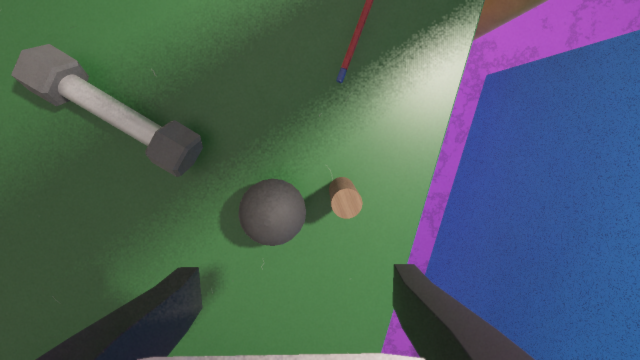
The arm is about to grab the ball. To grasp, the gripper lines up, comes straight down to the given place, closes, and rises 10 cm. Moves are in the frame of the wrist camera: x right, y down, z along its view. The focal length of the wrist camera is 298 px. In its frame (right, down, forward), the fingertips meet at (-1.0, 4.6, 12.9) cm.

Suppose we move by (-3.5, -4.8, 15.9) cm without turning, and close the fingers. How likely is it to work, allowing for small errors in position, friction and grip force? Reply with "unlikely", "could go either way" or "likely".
unlikely

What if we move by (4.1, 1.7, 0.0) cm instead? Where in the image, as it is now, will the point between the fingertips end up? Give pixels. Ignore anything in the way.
(391, 325)

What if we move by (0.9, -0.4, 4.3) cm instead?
(318, 253)

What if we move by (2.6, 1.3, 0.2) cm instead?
(355, 314)

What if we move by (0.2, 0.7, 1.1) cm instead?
(304, 293)
